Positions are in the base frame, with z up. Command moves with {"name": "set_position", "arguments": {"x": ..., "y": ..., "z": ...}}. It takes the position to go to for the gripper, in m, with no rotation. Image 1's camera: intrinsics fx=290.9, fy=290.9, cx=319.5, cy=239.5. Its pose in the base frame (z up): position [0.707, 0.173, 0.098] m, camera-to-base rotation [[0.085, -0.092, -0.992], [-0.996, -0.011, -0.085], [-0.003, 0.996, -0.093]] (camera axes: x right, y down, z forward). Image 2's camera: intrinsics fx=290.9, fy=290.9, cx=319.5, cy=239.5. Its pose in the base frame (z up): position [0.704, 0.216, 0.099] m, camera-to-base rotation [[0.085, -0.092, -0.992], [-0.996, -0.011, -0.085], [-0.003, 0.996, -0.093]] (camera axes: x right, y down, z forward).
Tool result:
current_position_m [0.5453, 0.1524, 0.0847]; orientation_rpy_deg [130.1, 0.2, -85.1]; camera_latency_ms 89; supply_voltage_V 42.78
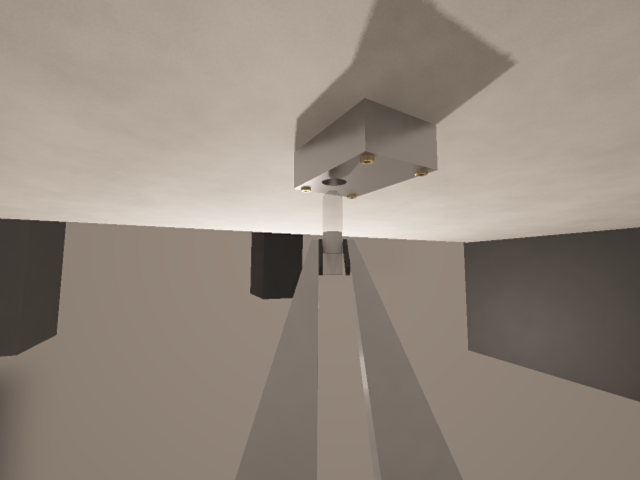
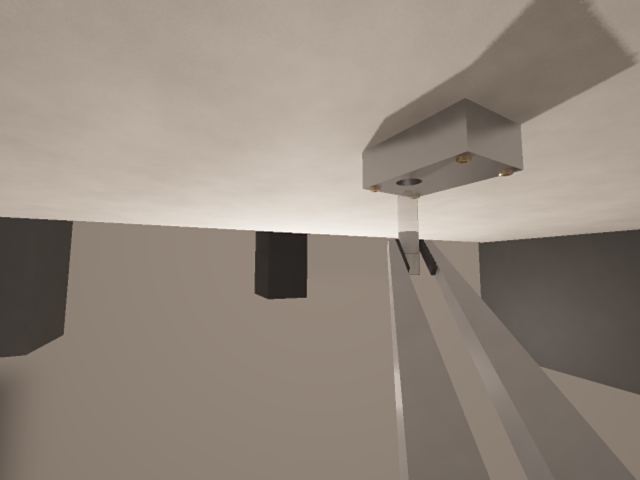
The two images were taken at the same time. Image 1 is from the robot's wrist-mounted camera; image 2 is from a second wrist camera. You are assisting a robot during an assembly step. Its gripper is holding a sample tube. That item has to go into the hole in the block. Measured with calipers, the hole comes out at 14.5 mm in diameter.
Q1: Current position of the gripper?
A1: [0.5453, 0.1524, 0.0847]
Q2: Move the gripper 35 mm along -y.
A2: {"name": "set_position", "arguments": {"x": 0.5453, "y": 0.1174, "z": 0.0847}}
